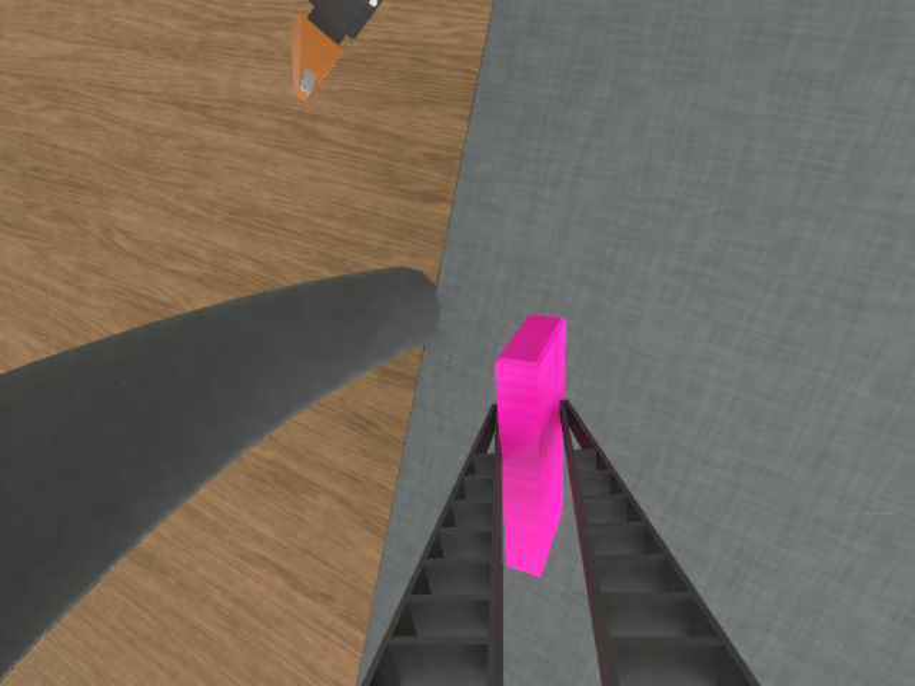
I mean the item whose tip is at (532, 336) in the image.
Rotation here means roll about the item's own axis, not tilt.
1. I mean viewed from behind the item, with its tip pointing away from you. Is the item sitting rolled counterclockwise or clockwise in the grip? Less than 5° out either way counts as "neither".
Counterclockwise

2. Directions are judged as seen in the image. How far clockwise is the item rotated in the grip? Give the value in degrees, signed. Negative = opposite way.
+19

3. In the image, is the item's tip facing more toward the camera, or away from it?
Toward

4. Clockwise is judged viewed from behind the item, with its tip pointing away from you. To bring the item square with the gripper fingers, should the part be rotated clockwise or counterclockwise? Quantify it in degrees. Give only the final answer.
19° clockwise
